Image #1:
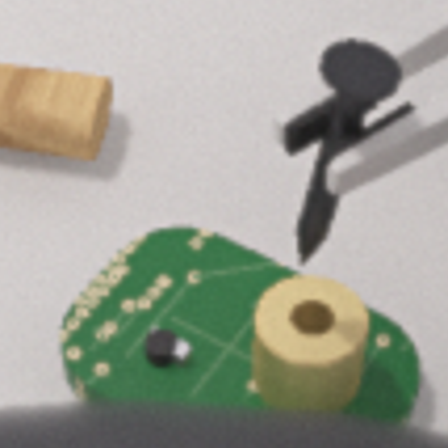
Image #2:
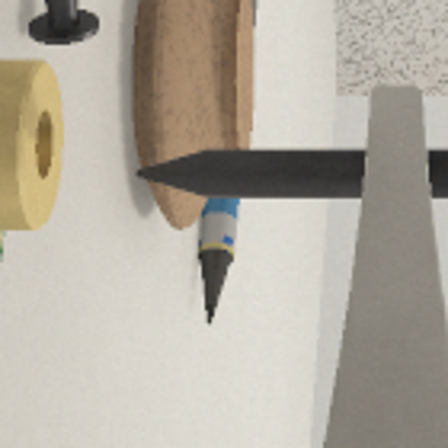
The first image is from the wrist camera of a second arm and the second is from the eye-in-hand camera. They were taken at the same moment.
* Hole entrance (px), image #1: (312, 317)
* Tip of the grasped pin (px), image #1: (301, 264)
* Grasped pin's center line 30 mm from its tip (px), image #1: (353, 94)
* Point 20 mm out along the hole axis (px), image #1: (323, 217)
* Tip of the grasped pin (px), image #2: (137, 173)
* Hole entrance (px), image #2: (44, 144)
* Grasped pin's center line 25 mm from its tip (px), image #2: (411, 173)
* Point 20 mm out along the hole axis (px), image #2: (268, 144)
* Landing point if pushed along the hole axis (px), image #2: (48, 173)
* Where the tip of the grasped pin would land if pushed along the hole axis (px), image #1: (298, 303)
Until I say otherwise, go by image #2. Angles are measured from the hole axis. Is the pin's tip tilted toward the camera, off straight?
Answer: No.
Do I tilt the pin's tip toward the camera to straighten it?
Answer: Yes.
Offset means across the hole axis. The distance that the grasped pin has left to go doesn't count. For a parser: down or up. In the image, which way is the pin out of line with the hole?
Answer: down
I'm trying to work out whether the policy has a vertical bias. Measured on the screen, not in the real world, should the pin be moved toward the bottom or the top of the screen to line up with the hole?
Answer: Top
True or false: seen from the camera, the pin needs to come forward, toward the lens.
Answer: True
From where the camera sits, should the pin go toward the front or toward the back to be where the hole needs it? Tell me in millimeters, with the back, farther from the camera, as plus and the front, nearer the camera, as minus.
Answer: -1.7 mm
